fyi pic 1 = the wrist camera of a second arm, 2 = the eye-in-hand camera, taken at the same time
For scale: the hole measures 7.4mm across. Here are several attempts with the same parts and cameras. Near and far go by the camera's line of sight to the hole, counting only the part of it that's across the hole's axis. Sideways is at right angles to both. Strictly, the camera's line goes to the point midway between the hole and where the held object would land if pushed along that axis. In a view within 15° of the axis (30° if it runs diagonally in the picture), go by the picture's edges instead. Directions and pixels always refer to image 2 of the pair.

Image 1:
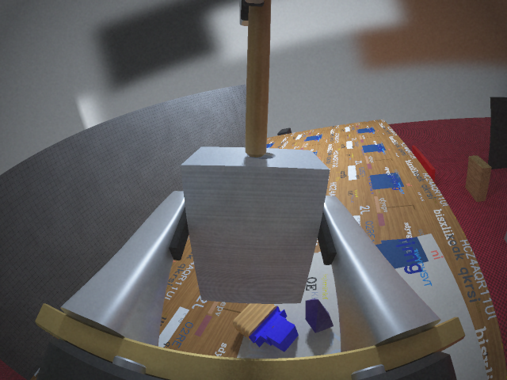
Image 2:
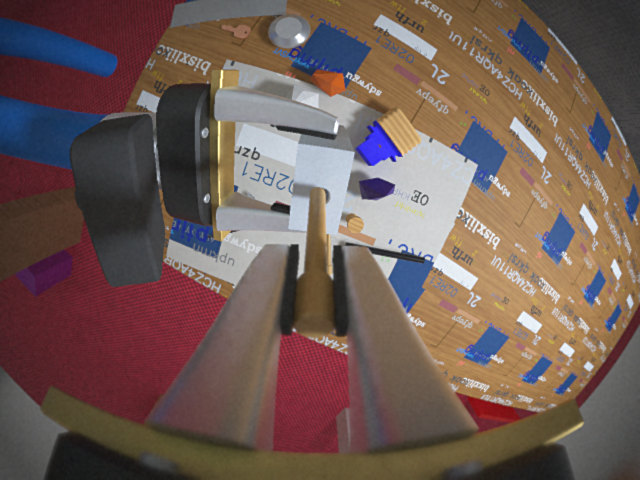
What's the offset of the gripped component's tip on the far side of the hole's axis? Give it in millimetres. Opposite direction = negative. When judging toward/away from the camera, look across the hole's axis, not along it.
-1.9
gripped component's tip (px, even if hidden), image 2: (317, 192)
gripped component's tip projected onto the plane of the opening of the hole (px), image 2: (317, 192)

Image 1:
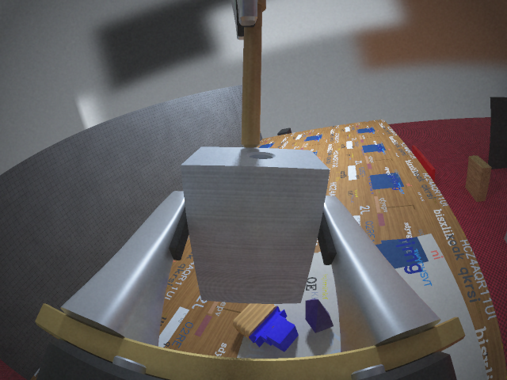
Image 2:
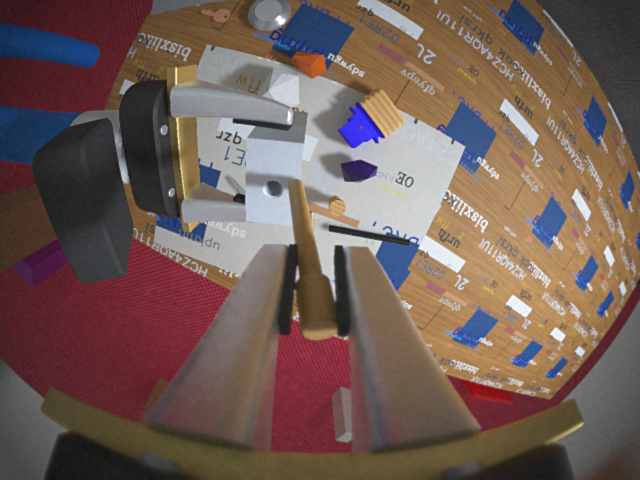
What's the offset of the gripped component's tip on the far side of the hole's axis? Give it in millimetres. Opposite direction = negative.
-4.4
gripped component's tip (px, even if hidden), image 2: (295, 184)
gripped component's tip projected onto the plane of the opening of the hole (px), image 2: (295, 184)

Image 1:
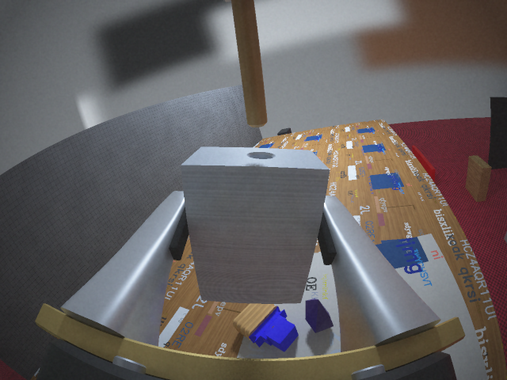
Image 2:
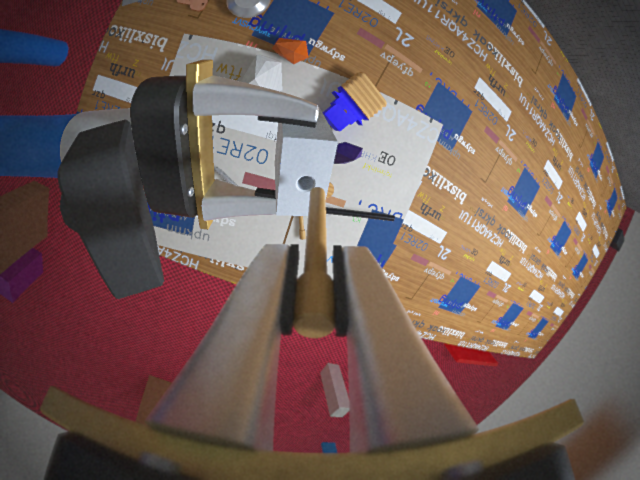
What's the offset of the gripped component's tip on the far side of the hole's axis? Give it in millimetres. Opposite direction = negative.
0.0
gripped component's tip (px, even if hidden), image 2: (317, 192)
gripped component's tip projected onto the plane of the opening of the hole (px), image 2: (314, 181)

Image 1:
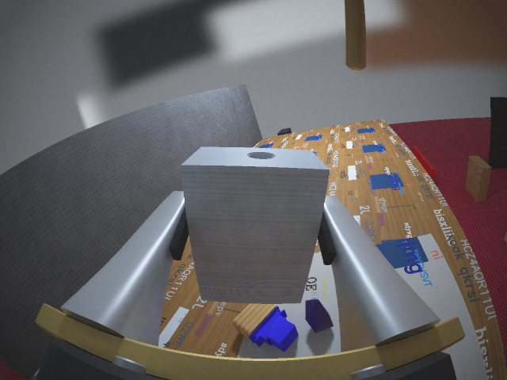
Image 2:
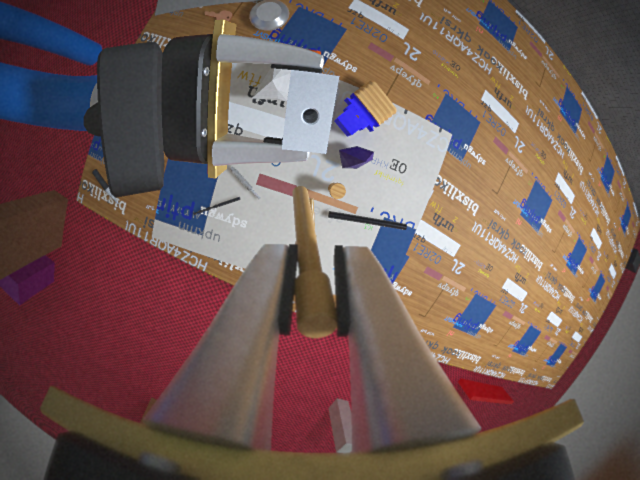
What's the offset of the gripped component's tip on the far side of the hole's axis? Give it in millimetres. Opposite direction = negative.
25.5
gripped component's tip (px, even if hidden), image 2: (300, 191)
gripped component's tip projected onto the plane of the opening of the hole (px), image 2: (298, 167)

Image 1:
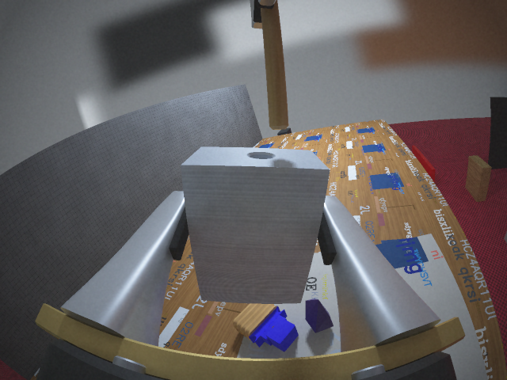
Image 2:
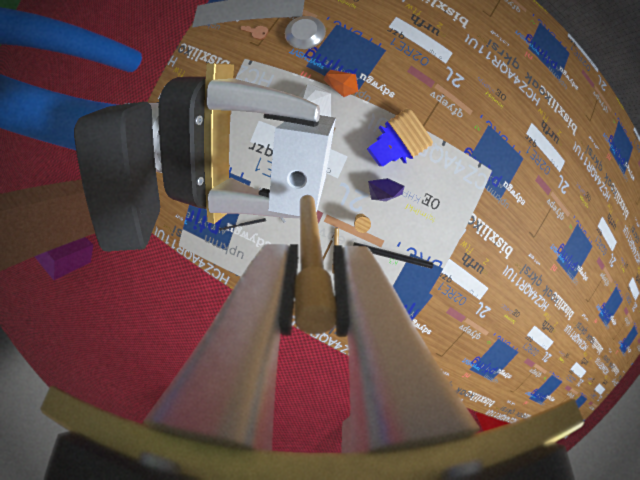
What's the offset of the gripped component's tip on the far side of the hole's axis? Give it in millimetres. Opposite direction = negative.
4.0
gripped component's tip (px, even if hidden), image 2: (307, 200)
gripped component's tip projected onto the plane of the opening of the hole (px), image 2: (309, 193)
